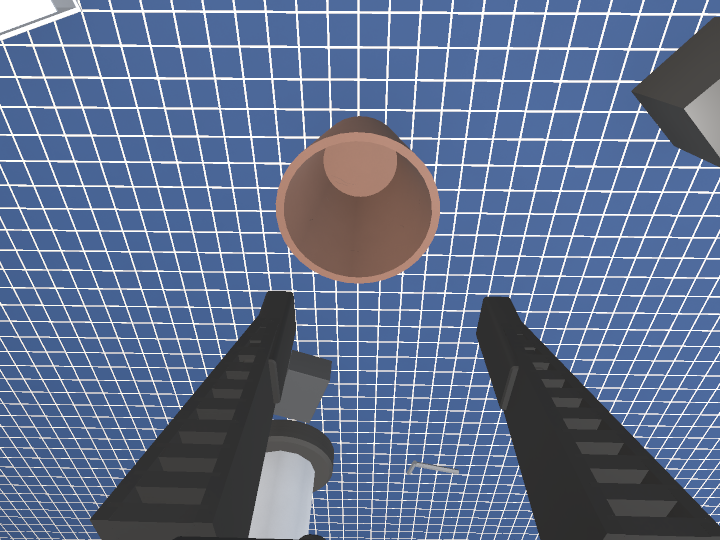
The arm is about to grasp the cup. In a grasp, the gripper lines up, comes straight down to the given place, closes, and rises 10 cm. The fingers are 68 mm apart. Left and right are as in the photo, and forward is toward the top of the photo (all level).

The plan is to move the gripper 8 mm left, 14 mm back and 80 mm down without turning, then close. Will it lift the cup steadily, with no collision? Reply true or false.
false

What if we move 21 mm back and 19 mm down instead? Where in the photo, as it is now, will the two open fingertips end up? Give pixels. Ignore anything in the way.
(305, 322) and (462, 326)

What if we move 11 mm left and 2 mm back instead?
(265, 314) and (447, 319)

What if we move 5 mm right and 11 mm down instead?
(312, 294) and (486, 299)

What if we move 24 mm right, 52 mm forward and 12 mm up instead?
(361, 192) and (604, 198)

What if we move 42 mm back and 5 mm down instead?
(304, 381) and (462, 385)

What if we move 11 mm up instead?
(290, 331) and (486, 336)

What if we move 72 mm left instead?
(102, 309) and (284, 314)
